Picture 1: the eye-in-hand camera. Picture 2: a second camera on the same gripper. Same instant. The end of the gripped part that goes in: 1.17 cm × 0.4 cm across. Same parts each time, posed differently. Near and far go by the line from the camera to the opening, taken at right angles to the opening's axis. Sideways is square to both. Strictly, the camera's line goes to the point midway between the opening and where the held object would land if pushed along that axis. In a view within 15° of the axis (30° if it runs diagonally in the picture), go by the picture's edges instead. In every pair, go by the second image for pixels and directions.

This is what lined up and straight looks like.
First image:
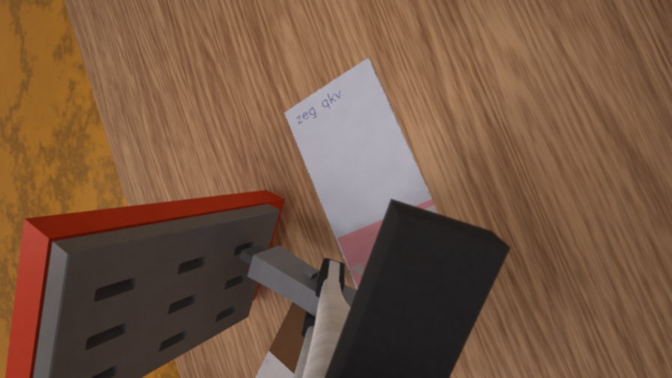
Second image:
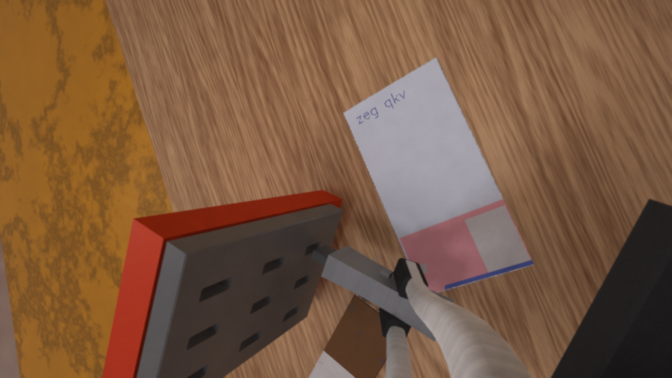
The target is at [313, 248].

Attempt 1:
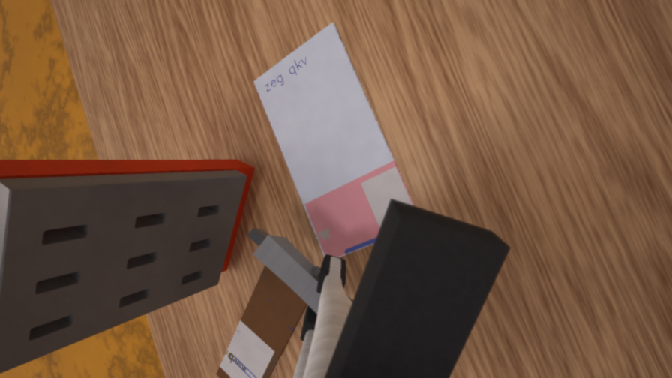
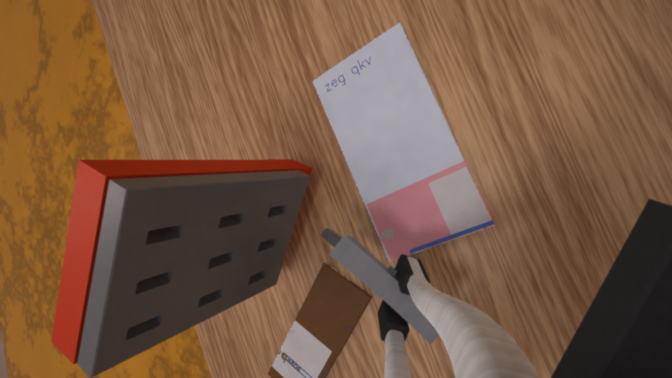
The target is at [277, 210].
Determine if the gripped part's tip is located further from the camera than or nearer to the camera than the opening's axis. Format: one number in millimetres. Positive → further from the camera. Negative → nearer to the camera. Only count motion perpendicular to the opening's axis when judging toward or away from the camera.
4.0
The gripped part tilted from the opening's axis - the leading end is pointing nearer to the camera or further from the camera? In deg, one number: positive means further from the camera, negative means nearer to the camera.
-7
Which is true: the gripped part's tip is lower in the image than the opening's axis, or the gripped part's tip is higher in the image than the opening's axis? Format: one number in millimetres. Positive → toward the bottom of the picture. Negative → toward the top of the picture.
-1.5
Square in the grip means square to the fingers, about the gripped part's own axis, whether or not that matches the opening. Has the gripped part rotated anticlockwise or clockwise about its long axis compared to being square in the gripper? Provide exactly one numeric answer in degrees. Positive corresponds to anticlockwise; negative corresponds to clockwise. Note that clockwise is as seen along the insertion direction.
-19
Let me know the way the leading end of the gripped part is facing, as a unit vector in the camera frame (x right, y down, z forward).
[-0.74, -0.59, 0.31]

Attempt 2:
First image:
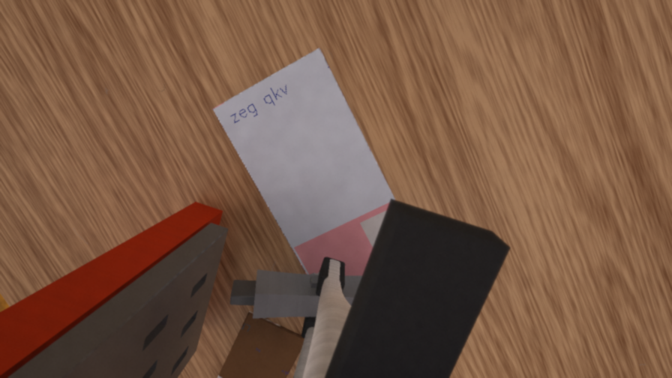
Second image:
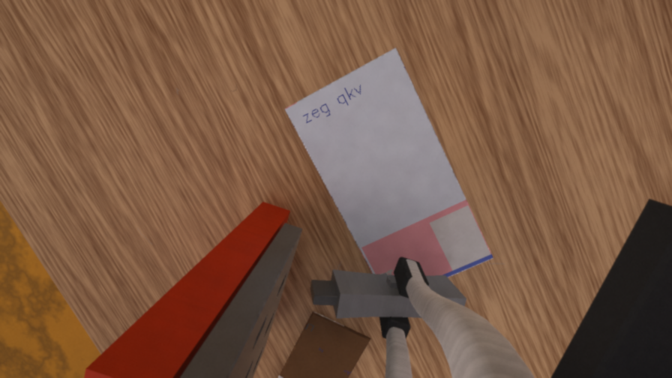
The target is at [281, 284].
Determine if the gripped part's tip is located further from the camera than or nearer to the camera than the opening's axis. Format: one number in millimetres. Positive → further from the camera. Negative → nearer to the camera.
3.7
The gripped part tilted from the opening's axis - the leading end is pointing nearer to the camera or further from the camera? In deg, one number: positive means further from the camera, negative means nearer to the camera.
-7
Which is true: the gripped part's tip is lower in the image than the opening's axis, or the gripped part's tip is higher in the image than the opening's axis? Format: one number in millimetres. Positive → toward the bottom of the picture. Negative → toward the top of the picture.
-1.1
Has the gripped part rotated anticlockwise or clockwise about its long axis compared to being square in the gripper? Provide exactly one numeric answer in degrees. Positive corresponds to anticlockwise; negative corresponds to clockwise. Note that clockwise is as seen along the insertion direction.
-1
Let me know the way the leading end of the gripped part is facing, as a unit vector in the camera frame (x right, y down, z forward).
[-0.98, -0.09, -0.19]

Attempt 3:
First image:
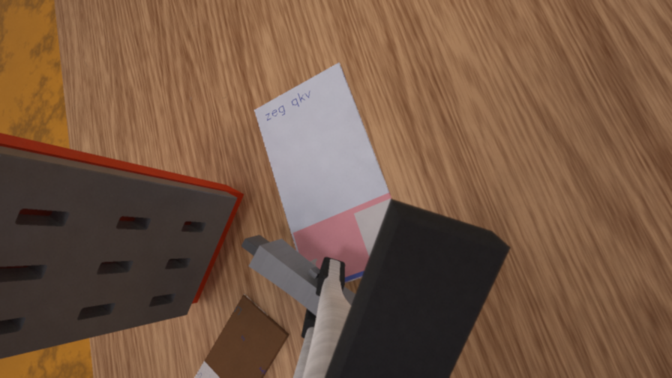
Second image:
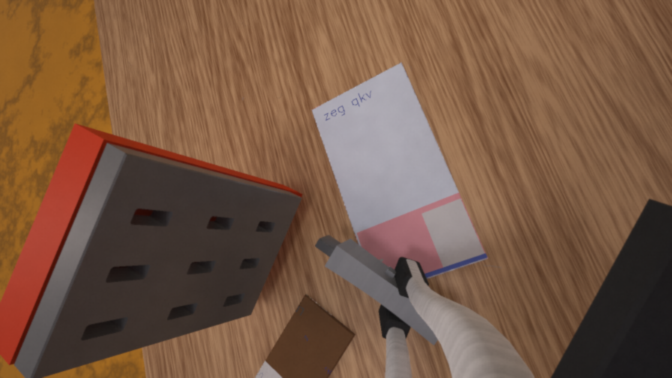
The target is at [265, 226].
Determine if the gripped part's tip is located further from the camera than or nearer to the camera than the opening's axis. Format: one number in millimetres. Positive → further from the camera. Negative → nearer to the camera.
9.7
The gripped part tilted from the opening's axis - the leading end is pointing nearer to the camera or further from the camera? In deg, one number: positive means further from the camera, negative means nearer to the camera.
-8
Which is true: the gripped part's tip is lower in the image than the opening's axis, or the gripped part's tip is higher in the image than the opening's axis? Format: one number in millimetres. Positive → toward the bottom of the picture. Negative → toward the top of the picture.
-6.1
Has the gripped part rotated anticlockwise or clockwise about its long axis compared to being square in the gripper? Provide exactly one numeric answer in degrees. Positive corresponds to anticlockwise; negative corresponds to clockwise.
-5
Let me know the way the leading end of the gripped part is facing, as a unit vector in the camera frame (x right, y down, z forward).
[-0.81, -0.52, 0.28]

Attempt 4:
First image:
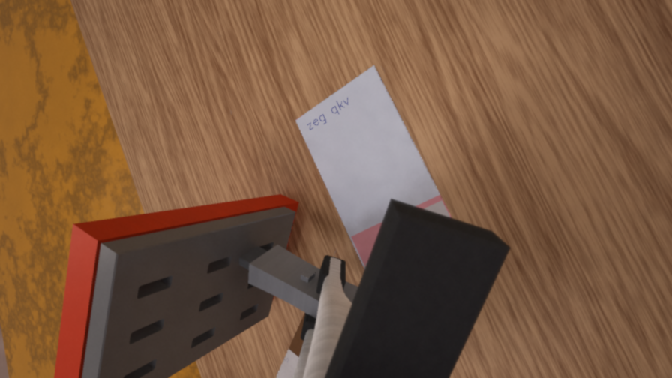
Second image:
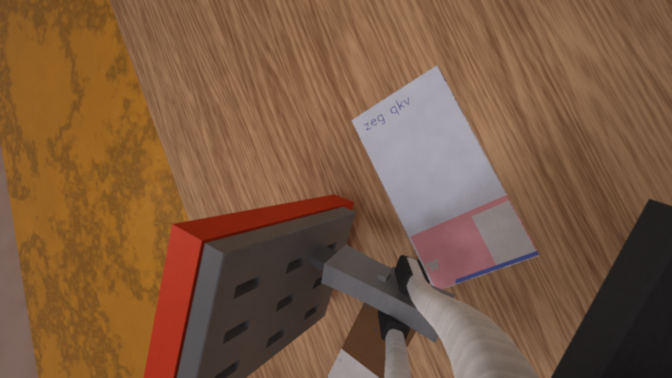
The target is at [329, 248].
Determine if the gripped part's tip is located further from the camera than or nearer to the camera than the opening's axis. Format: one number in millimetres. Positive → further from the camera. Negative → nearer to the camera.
-10.5
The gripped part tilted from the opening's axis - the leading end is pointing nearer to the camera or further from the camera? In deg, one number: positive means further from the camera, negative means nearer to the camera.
0
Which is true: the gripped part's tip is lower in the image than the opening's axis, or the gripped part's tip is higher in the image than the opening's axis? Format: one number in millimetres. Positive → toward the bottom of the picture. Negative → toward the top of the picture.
4.7
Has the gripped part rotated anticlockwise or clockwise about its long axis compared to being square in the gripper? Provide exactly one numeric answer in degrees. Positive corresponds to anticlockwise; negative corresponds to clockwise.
15
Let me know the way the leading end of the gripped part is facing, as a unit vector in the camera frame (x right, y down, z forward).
[-0.85, -0.33, 0.41]
